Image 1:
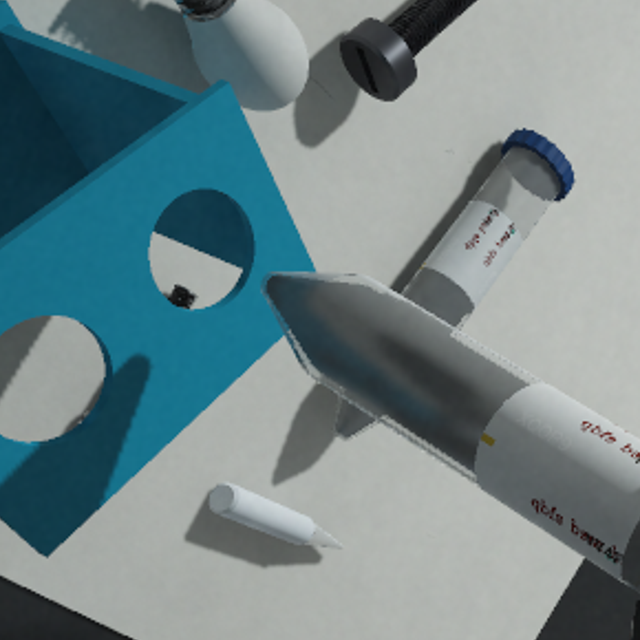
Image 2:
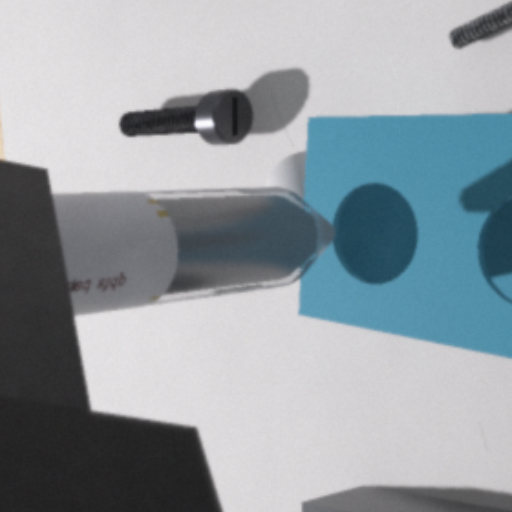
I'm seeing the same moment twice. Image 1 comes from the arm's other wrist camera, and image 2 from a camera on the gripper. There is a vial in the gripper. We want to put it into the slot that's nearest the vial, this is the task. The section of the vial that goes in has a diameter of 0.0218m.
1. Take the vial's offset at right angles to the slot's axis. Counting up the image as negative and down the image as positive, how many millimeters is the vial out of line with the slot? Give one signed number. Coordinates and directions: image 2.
-1.1 mm
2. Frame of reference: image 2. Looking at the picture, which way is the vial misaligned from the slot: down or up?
Up
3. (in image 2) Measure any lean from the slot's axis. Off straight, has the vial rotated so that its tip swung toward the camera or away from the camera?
Away from the camera
